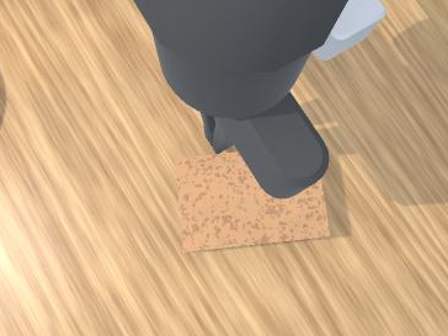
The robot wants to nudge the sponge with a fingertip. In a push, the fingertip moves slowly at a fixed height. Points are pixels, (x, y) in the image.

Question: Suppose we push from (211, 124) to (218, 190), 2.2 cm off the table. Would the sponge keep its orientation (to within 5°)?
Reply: No
